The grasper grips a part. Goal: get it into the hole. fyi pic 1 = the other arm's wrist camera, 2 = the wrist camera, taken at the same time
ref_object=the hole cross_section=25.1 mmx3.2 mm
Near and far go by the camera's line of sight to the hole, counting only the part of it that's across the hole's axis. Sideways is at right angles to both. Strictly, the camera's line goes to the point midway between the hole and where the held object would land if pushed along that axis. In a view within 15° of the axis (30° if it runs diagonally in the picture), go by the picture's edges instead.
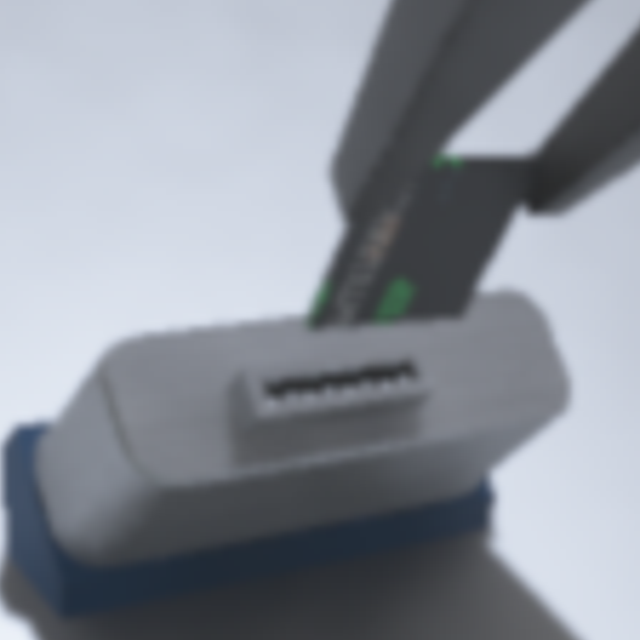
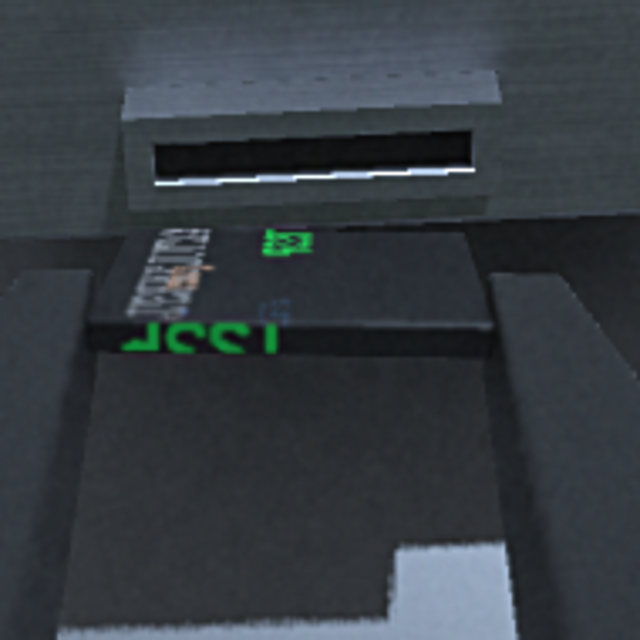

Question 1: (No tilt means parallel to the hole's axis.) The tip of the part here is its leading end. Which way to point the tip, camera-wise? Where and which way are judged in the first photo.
Away from the camera.
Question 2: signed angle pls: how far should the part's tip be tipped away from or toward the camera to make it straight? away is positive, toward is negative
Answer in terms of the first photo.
+8°
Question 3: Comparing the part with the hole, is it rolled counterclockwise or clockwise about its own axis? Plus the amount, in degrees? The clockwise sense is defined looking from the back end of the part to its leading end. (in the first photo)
Clockwise, 3°
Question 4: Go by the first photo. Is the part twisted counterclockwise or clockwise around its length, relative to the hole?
Clockwise
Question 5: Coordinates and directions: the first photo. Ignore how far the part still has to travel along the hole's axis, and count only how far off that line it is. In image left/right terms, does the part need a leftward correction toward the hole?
No
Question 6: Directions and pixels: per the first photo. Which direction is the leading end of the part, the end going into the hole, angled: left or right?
right
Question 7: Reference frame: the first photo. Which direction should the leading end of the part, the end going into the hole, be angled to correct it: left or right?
left
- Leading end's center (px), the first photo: (384, 320)
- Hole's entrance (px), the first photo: (342, 379)
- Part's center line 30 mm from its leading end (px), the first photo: (457, 169)
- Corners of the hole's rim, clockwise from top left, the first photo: (261, 380), (412, 359), (419, 378), (268, 400)
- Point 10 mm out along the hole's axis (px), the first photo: (369, 351)
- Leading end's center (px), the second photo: (296, 244)
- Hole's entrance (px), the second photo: (312, 157)
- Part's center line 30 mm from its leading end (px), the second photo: (289, 331)
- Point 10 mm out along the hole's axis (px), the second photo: (313, 209)
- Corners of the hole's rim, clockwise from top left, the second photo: (153, 145), (471, 131), (472, 169), (156, 183)
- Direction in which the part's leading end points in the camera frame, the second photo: [0.04, -0.22, 0.97]
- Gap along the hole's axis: 18.5 mm
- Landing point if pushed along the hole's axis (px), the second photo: (297, 145)
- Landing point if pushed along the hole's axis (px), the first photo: (333, 374)
